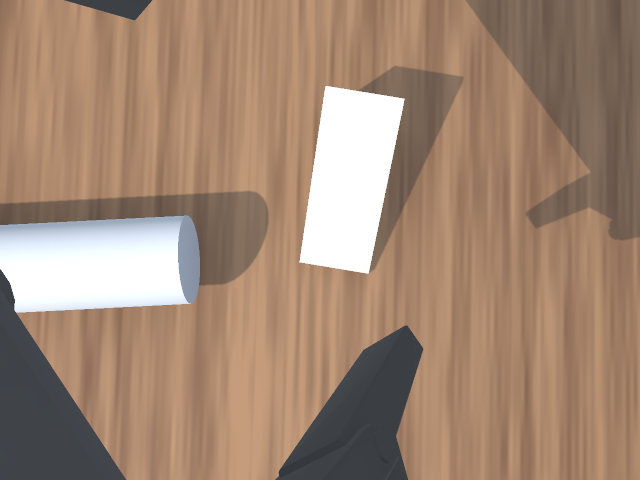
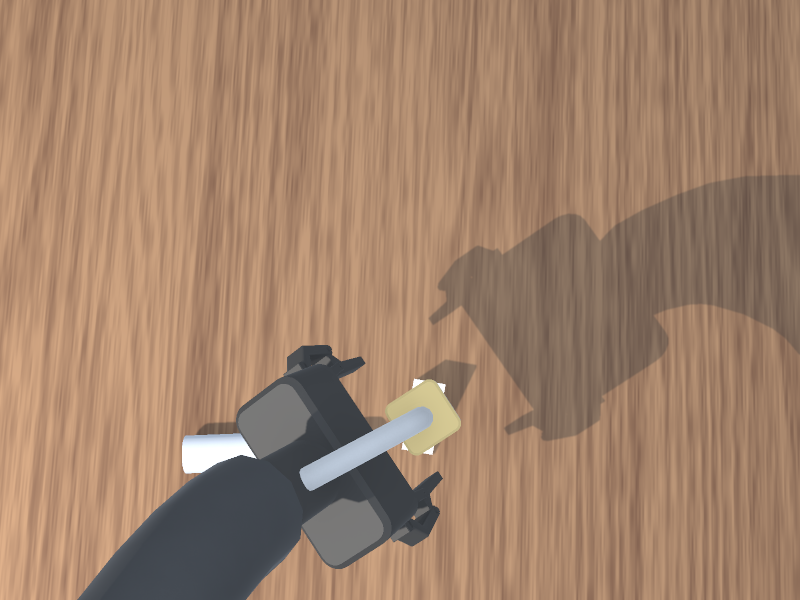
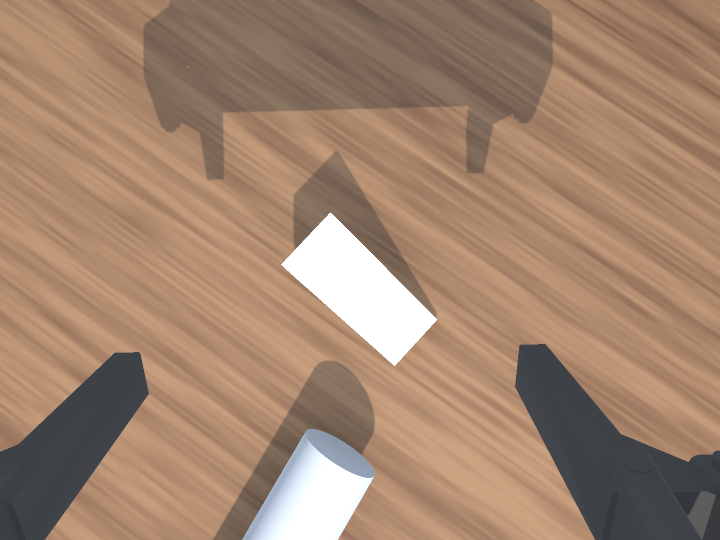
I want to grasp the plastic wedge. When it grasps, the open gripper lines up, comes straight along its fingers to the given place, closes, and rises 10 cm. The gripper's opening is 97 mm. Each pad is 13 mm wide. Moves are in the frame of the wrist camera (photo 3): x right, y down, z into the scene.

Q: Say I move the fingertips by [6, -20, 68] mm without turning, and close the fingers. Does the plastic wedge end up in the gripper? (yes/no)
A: yes

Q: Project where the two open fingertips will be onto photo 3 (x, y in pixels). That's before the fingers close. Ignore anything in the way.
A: [235, 287] and [475, 282]

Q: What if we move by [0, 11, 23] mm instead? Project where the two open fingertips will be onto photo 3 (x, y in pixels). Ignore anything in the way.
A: [178, 391] and [492, 386]

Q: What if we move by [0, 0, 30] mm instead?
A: [186, 353] and [486, 348]
